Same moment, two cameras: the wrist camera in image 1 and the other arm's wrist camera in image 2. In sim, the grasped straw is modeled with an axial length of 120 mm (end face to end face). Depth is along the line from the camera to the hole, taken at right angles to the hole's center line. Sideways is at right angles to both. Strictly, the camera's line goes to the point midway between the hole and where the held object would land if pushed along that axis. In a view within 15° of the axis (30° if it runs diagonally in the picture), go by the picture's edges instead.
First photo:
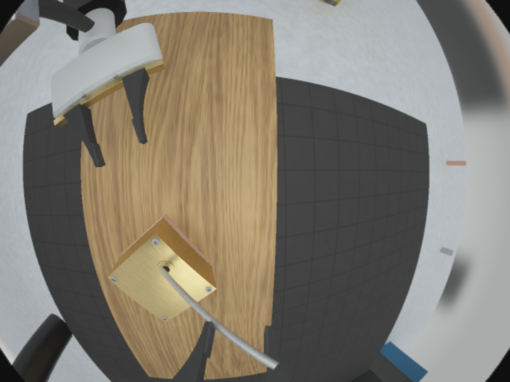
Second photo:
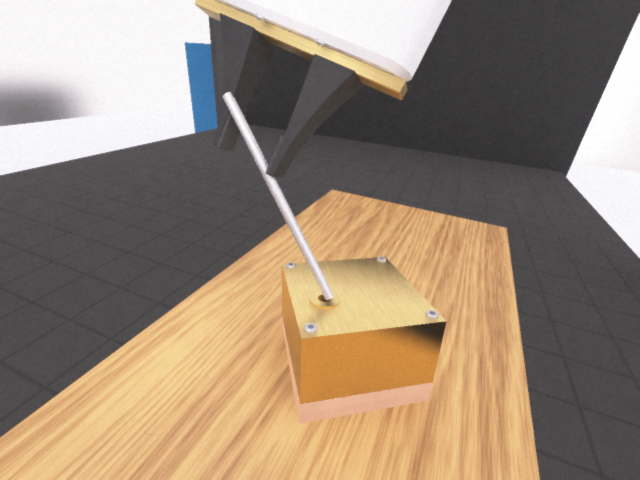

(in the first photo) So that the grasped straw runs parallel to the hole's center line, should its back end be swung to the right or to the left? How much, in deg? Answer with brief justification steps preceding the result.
Tip at (162, 270)
50 mm back along its center line: (192, 302)
If it were straight, that would be at (154, 310)
The difference has a component of 36.8 px to the right
At about 1.47 px/mm, that's 36.8 / 1.47 = 25.0 mm
Its back end leans asin(25.0 / 50) = 30° that way, so its tip points to the left
So: 30° left
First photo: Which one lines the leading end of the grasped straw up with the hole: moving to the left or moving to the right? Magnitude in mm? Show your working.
Tip at (162, 270), hole at (165, 269)
Gap along the axis ≈ 1.6 mm
Pushed straight in, it lands at (162, 269)
Its miss has a component of 3.6 px to the left
Scale that way ≈ 1.11 px/mm
Offset = 3.6 / 1.11 = 3.2 mm
So: 3.2 mm right
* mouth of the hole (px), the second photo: (324, 298)
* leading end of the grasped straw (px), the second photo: (329, 297)
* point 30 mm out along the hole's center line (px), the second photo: (327, 249)
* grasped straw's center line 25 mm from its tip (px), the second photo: (309, 258)
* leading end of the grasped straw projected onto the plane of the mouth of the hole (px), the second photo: (329, 299)
